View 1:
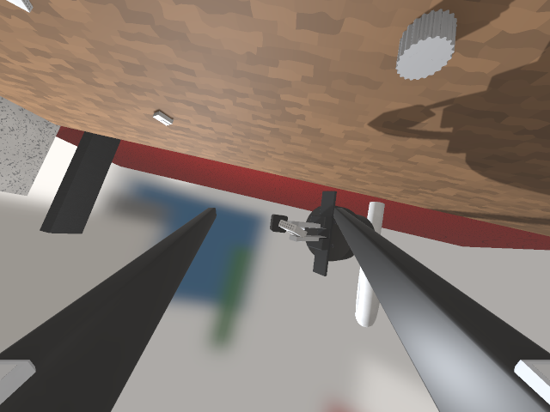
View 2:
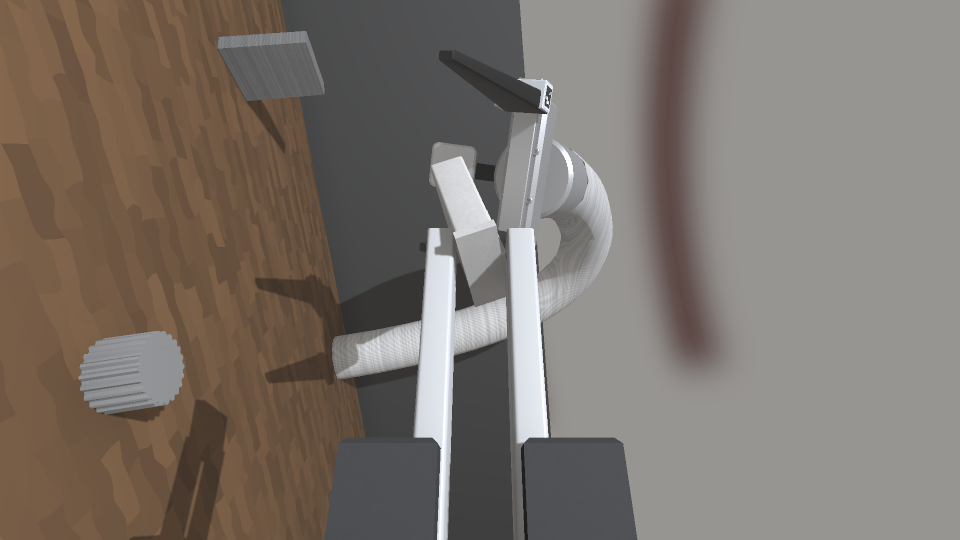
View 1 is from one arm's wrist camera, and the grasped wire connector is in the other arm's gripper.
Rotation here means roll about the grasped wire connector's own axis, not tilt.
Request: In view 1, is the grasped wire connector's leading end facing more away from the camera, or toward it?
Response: Toward

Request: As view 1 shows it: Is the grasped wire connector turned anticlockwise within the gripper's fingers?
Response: No

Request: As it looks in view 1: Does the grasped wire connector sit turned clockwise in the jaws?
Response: Yes
